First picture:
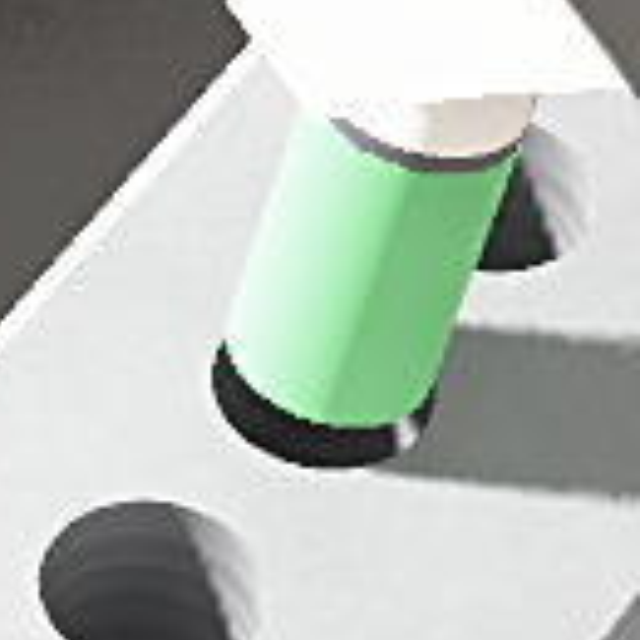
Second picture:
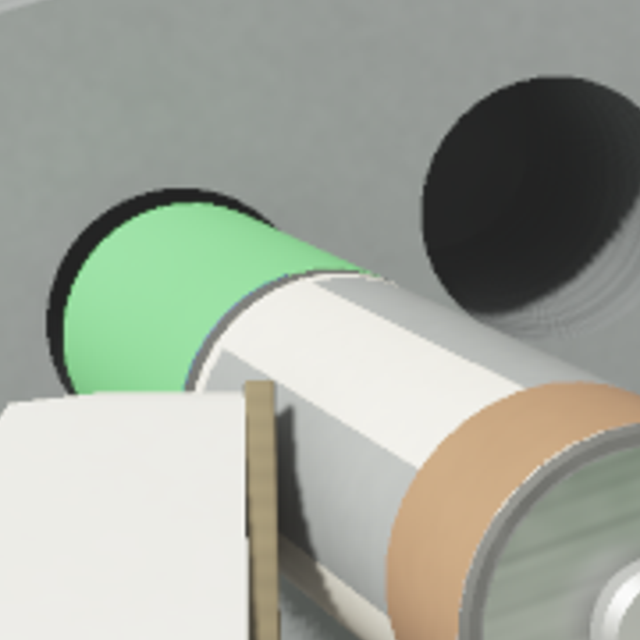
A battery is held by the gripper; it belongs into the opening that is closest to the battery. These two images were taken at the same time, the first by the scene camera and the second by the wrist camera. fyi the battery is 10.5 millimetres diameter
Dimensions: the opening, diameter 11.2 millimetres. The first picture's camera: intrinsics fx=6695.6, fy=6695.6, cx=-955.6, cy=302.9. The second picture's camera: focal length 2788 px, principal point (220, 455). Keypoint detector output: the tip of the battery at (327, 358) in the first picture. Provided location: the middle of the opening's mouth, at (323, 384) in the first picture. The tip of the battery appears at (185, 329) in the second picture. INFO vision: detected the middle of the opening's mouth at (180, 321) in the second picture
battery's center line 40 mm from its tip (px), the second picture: (587, 581)

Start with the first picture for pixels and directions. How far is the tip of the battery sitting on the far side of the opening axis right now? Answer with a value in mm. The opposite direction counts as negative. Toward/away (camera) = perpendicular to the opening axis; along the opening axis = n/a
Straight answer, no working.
0.0
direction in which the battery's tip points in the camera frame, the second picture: [-0.29, -0.22, 0.93]
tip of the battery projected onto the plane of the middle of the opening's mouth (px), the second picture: (180, 321)
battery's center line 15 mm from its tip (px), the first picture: (405, 139)
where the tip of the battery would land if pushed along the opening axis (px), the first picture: (323, 384)
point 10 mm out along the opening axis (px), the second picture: (206, 363)

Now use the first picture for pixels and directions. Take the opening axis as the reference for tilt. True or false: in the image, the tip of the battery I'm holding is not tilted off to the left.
False
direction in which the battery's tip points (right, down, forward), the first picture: [-0.12, 0.72, 0.68]

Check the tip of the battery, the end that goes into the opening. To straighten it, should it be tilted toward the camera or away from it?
Away from it

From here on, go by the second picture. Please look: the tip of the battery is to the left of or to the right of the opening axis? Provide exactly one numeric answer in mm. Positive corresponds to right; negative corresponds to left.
0.0
